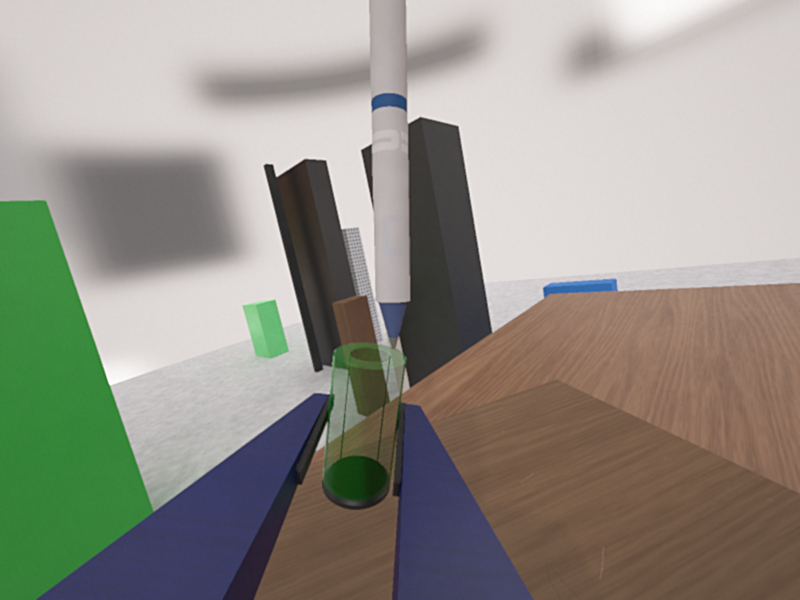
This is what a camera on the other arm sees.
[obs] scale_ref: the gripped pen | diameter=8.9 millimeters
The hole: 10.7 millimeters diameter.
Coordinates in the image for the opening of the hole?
[370, 353]
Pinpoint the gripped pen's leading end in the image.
[393, 348]
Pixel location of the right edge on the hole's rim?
[390, 355]
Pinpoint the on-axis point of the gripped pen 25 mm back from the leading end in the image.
[391, 251]
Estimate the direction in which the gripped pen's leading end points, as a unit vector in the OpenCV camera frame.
[0.01, 1.00, 0.08]
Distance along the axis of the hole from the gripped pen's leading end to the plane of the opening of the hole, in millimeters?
2.8 mm
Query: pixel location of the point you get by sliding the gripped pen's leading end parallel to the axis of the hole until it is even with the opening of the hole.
[392, 358]
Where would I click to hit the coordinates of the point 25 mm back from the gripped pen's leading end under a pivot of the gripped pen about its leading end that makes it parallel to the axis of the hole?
[405, 252]
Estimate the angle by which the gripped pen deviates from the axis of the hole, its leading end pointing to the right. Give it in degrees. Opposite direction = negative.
+7
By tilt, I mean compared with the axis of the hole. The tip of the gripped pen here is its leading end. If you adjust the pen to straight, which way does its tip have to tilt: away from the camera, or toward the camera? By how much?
Away from the camera, 5 degrees
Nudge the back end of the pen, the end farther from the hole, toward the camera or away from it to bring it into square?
Toward the camera
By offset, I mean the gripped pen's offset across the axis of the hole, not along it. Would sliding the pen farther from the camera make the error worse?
No
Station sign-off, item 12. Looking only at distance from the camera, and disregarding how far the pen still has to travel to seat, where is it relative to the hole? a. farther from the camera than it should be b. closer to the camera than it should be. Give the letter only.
b
